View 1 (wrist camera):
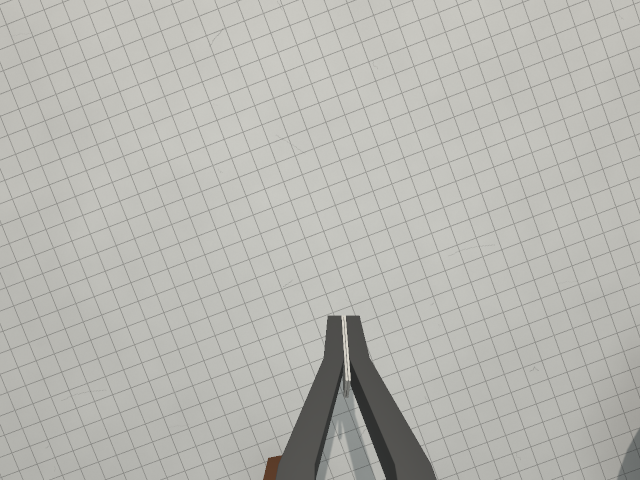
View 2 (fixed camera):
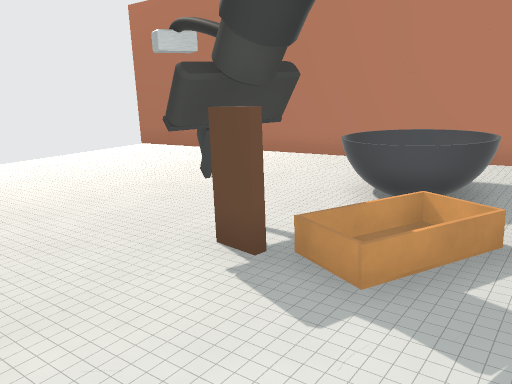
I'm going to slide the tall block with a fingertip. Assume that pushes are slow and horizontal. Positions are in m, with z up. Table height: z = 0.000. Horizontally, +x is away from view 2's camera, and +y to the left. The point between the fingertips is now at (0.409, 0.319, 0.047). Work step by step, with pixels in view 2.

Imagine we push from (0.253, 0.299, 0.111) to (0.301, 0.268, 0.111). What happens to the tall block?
Center of mass: (237, 179)
Path: (206, 127) to (247, 121)
The push is 0.111 m up, and the edge of the base is 0.008 m past the center of mass.
Tipping takes table friction over about 0.1, and most tables have more.
Answer: It starts to tip over.
